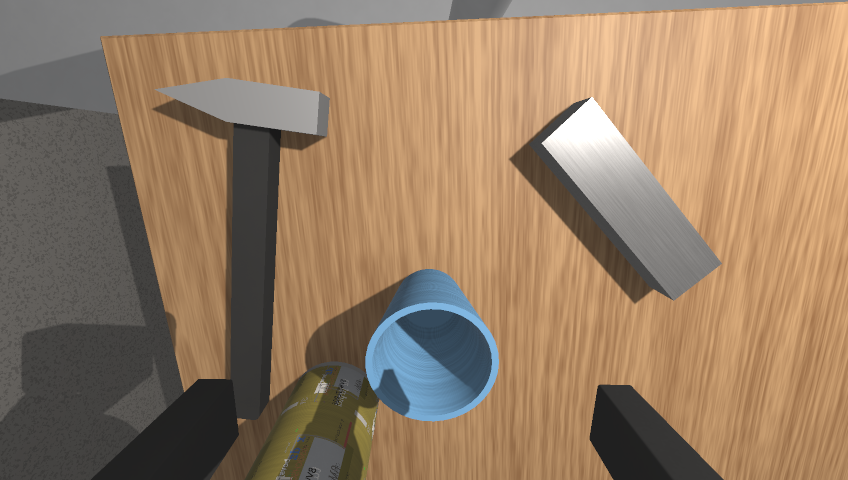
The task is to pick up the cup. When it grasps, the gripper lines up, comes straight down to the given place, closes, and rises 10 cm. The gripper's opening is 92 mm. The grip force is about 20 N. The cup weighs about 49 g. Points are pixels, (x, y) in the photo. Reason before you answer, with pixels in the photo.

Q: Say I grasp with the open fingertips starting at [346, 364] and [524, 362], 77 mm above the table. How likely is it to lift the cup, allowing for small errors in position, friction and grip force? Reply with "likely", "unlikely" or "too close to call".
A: Way in: clear.
The fingers overlap it by 5 mm from their tips.
Width at the pads: 66 mm
Once gripped, the pads press on it head-on.
Weight: about 49 g
Center of mass: [430, 324], 5 mm horizontally from the middle of where it's gripped
The pads can hold that.
Answer: likely
